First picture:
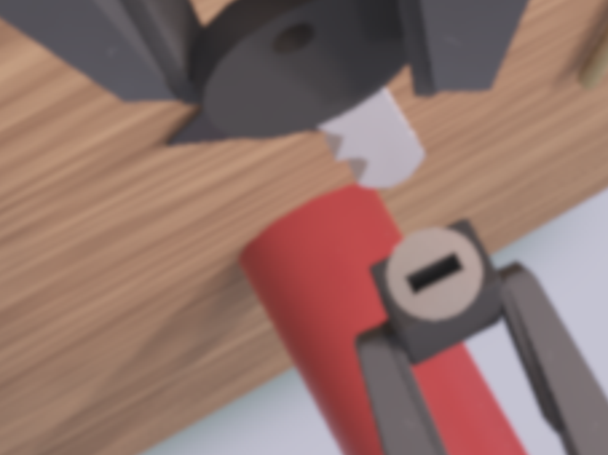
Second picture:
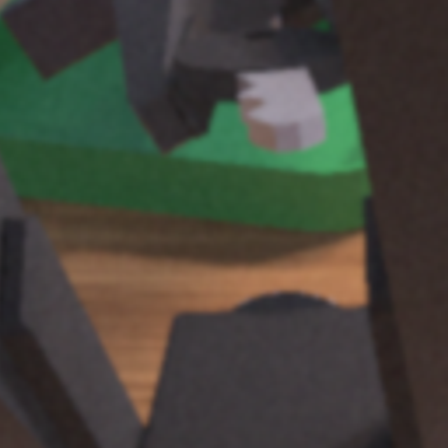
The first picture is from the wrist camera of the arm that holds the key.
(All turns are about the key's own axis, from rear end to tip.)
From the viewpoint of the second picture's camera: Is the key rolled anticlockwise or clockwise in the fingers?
Clockwise

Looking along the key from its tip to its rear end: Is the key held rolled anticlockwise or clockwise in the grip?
Clockwise

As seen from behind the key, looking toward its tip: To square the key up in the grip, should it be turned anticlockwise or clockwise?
Clockwise

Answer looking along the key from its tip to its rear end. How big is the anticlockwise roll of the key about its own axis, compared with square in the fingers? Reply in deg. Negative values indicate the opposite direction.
-25.8
